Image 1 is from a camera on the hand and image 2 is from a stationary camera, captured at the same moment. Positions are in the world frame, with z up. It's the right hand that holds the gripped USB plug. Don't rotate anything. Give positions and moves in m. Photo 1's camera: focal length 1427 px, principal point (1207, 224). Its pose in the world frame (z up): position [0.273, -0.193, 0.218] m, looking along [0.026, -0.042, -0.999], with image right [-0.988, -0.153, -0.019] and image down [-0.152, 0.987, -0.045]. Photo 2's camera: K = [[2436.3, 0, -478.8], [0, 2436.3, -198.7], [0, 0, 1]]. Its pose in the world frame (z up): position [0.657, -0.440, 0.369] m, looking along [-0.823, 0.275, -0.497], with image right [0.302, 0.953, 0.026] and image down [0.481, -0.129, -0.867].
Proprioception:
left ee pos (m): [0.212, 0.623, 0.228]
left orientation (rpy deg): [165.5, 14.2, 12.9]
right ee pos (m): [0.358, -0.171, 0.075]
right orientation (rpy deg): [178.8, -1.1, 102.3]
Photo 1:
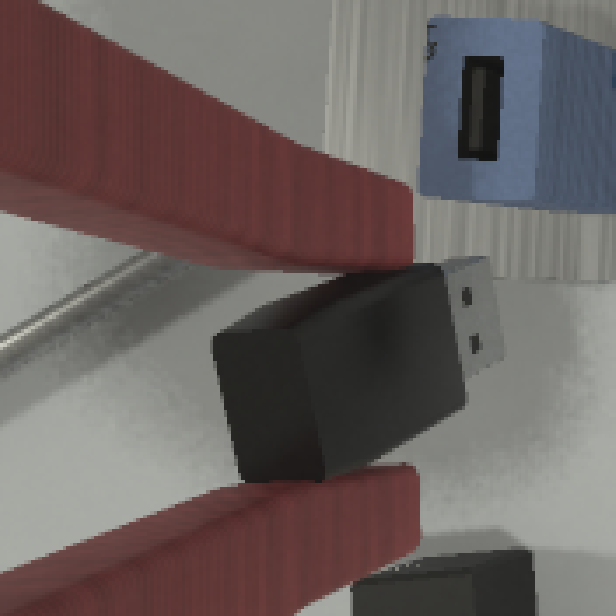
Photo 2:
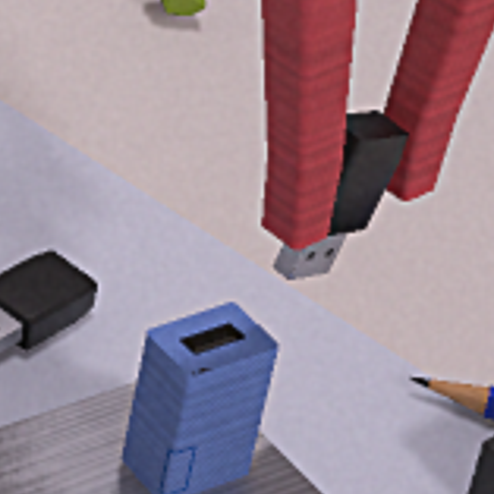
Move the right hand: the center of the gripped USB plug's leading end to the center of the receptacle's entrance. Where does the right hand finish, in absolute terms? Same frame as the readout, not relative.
[0.365, -0.194, 0.069]

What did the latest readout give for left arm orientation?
[165.5, 14.2, 12.9]
